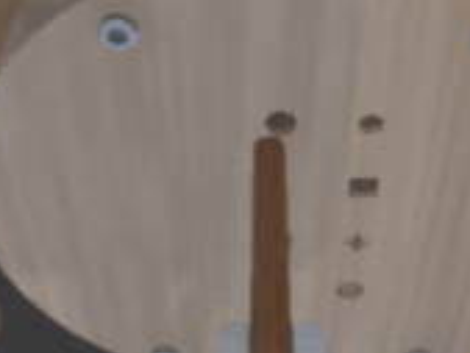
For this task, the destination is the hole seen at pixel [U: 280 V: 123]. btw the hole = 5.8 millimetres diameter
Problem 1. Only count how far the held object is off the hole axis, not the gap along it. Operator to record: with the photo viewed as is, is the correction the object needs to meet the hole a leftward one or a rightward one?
Rightward
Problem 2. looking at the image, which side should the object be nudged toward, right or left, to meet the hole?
right
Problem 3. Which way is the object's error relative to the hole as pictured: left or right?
Left
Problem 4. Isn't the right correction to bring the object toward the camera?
No
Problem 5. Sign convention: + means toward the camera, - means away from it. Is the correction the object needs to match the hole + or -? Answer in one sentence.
The correction is -.
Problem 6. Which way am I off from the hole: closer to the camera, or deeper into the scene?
Closer to the camera.
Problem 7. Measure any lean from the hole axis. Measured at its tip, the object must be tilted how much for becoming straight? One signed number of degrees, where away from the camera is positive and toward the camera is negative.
-5°
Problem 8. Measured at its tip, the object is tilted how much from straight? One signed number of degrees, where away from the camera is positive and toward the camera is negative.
+5°
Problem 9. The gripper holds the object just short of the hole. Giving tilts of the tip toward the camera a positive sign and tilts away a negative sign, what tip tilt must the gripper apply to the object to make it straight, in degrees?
+5°
